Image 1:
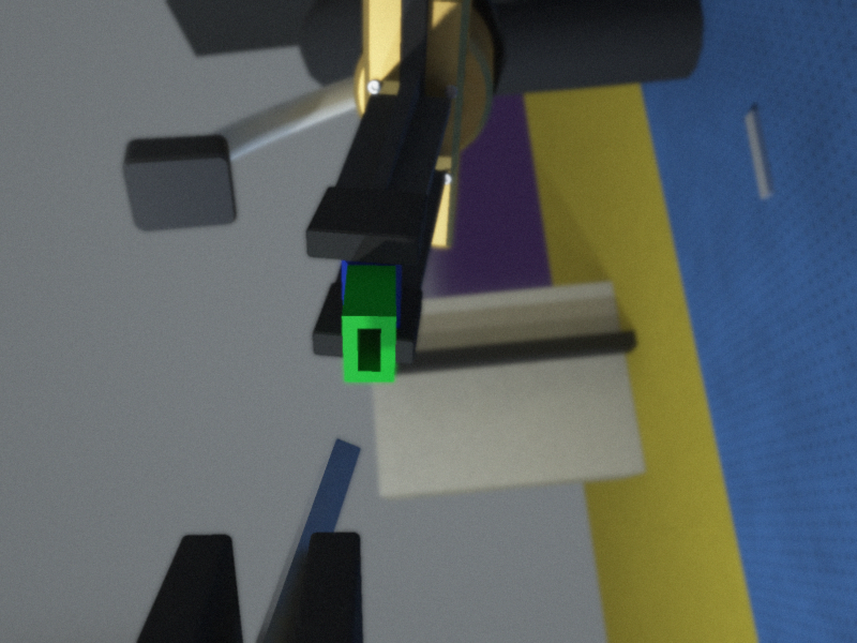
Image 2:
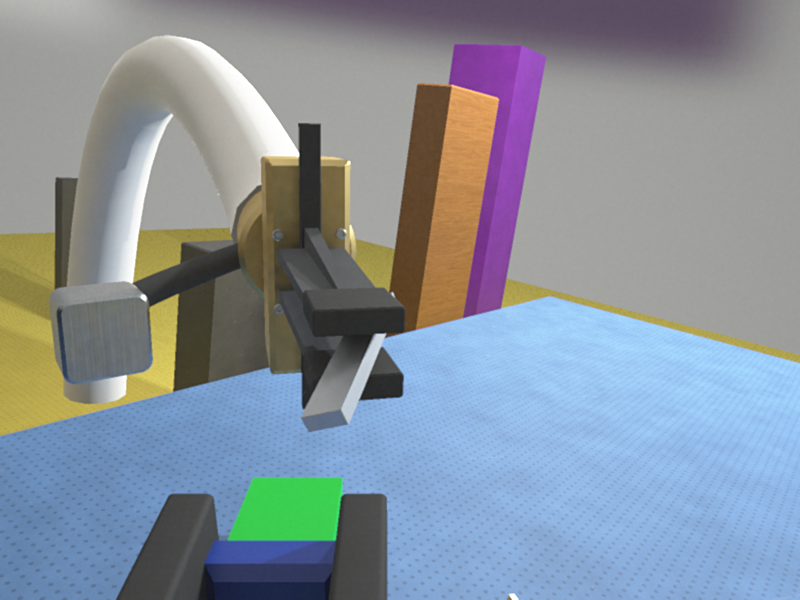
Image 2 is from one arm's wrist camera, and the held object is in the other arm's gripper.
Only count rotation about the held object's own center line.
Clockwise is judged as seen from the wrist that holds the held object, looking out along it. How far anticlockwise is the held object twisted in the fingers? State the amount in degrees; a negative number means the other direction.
-20
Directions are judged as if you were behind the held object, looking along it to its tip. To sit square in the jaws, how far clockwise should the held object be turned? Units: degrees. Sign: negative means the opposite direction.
-20
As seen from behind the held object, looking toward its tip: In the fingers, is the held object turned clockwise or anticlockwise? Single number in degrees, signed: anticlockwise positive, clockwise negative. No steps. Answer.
-20
